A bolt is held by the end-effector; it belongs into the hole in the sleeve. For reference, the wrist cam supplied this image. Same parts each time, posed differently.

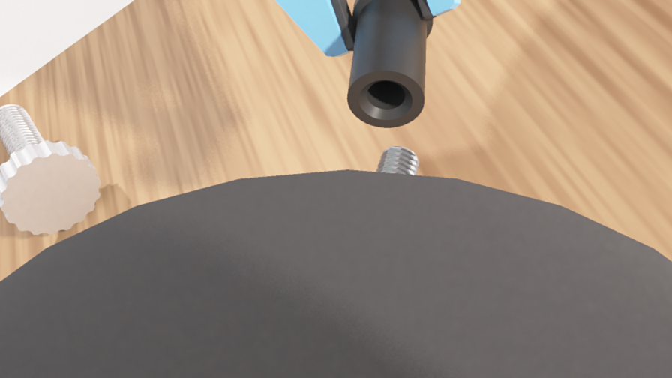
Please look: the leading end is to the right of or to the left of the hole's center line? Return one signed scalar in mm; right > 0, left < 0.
4
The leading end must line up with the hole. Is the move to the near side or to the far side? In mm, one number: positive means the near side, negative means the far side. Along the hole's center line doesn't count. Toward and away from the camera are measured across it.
0
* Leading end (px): (400, 159)
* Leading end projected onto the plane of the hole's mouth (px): (403, 100)
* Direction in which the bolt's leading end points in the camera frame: [0.28, -0.73, 0.62]
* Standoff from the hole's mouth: 17 mm

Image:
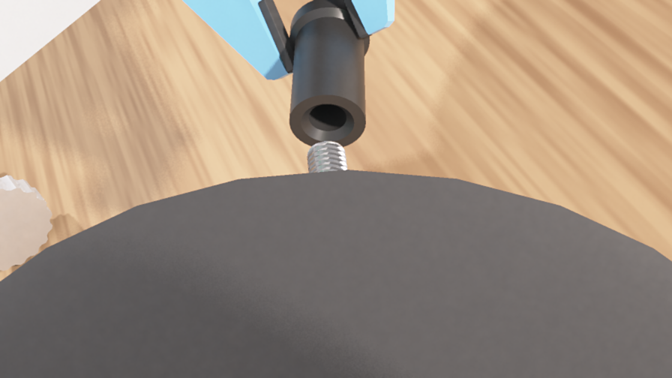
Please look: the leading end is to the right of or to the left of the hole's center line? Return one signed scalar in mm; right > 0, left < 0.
0
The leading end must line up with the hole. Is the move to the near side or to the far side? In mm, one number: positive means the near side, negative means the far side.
-5
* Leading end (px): (326, 153)
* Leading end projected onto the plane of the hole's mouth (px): (327, 106)
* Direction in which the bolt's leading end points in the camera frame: [-0.10, -0.77, 0.63]
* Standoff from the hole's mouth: 14 mm

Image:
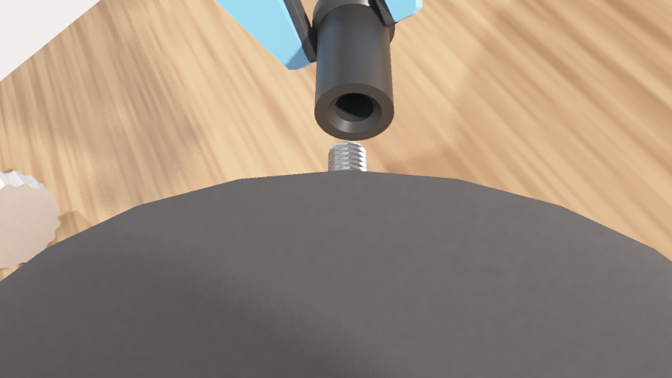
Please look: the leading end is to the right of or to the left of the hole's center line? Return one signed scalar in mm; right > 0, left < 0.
-1
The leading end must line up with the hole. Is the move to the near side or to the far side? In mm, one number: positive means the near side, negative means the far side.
1
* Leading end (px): (347, 153)
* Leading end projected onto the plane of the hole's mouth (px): (347, 115)
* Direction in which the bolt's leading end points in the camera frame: [0.01, -0.77, 0.63]
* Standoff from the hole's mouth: 11 mm

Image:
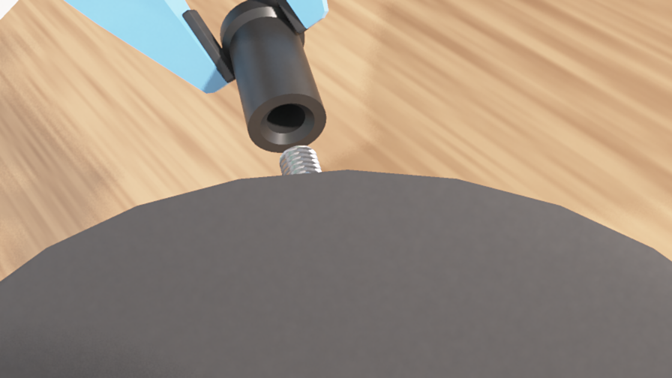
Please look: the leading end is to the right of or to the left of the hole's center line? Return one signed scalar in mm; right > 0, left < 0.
0
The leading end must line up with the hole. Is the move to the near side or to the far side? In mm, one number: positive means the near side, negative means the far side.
0
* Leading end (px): (297, 158)
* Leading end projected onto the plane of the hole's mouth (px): (287, 124)
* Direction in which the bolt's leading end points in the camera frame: [-0.24, -0.74, 0.63]
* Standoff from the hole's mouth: 10 mm

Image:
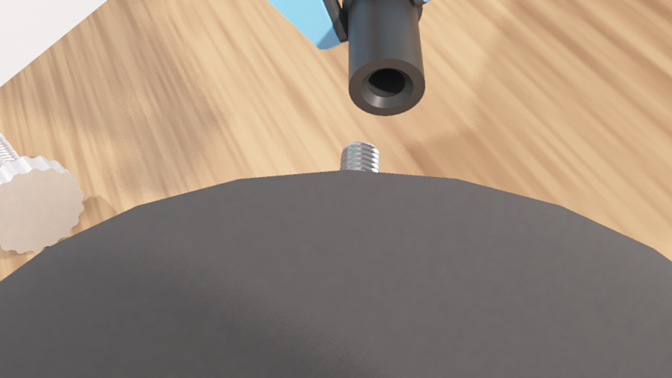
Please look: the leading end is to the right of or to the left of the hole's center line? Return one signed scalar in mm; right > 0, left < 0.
-6
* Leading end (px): (360, 153)
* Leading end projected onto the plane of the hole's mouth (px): (359, 88)
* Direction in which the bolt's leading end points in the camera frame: [0.08, -0.77, 0.63]
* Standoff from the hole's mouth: 19 mm

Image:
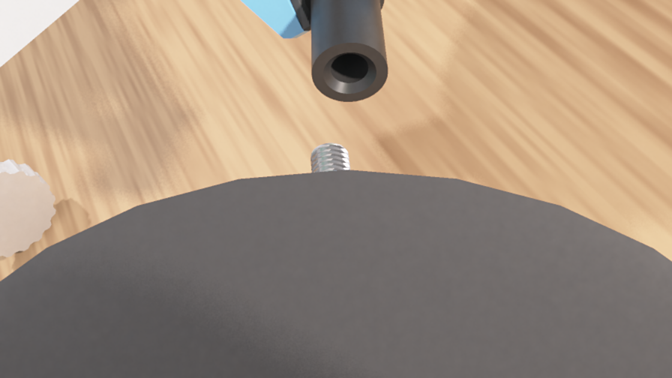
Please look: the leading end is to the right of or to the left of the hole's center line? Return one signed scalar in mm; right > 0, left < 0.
-5
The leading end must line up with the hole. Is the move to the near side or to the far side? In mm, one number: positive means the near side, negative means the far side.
3
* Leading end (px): (329, 155)
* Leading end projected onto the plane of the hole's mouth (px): (327, 83)
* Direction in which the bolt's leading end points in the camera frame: [-0.08, -0.76, 0.64]
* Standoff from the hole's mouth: 22 mm

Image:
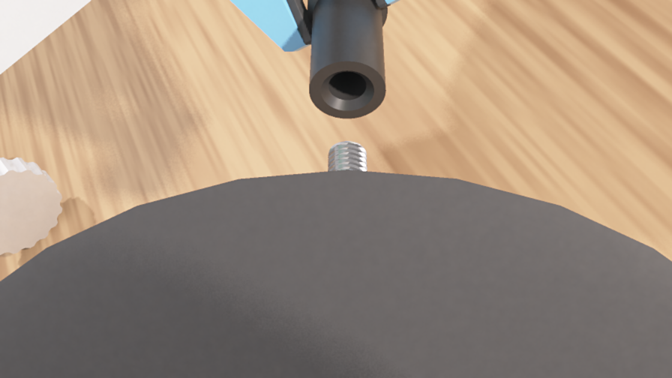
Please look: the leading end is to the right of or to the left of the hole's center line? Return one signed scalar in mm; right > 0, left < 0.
0
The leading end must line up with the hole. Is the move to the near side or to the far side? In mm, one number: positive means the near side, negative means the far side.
0
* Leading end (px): (347, 153)
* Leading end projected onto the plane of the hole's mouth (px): (347, 91)
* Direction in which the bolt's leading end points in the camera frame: [0.01, -0.77, 0.63]
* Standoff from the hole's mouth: 18 mm

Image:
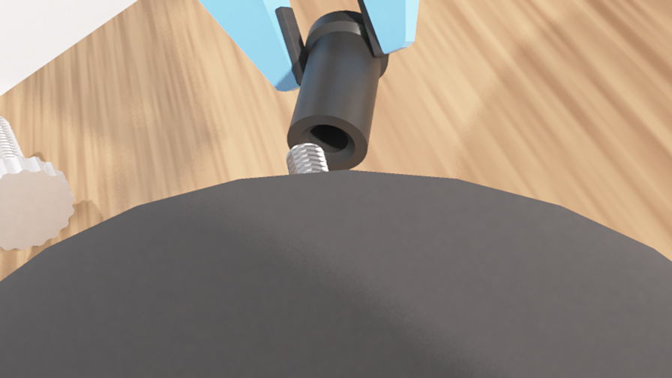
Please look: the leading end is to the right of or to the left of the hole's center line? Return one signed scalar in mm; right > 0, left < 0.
-4
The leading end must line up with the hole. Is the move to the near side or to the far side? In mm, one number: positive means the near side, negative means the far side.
-1
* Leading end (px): (304, 155)
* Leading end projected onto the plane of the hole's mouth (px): (308, 138)
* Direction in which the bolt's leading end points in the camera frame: [-0.21, -0.76, 0.62]
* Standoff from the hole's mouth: 5 mm
